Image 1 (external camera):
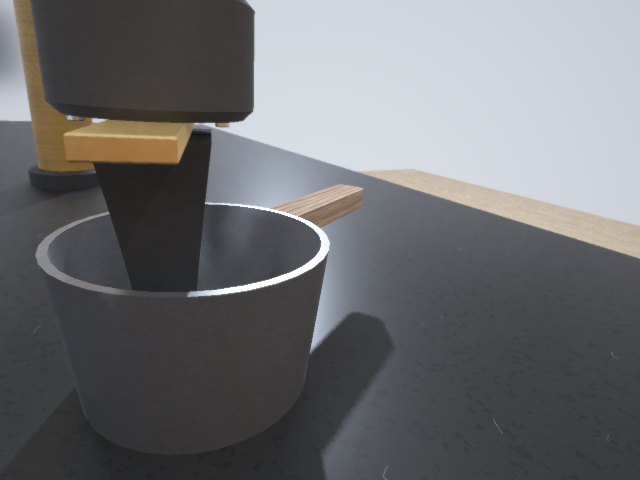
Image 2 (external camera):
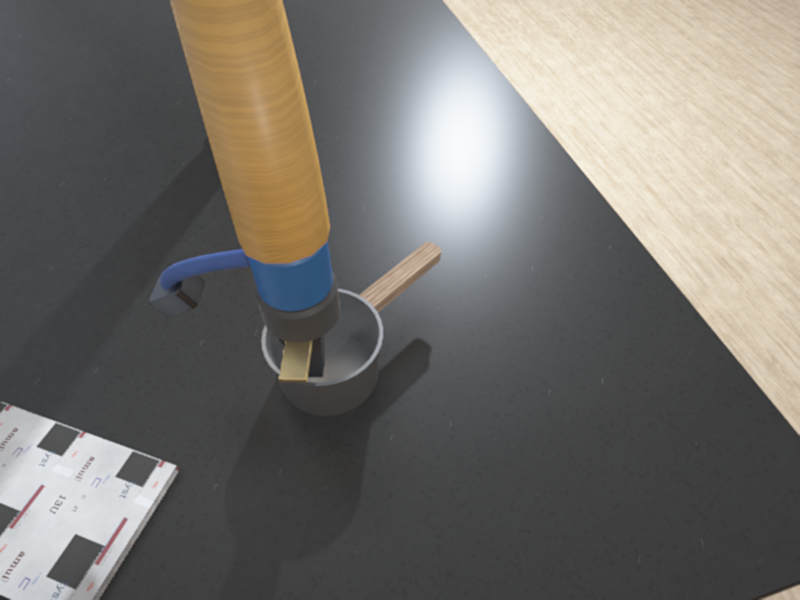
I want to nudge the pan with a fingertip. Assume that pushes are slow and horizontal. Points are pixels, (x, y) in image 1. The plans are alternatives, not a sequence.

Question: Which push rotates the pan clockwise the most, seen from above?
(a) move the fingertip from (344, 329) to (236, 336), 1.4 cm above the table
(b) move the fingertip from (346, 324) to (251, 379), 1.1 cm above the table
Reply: (b)
